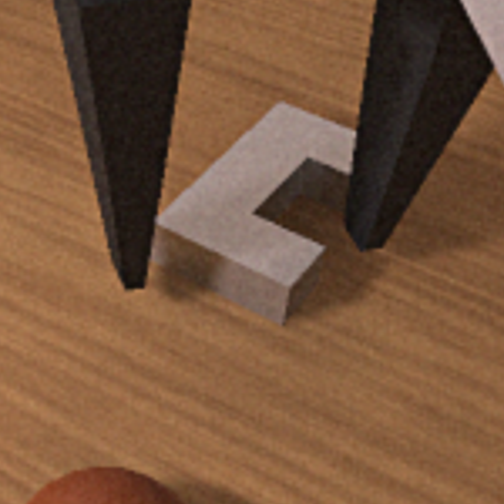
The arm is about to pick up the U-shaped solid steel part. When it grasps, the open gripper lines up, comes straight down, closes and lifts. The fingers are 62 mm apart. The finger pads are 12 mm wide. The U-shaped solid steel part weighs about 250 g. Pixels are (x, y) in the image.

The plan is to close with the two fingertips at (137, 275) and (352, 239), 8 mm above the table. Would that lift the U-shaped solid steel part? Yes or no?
Yes
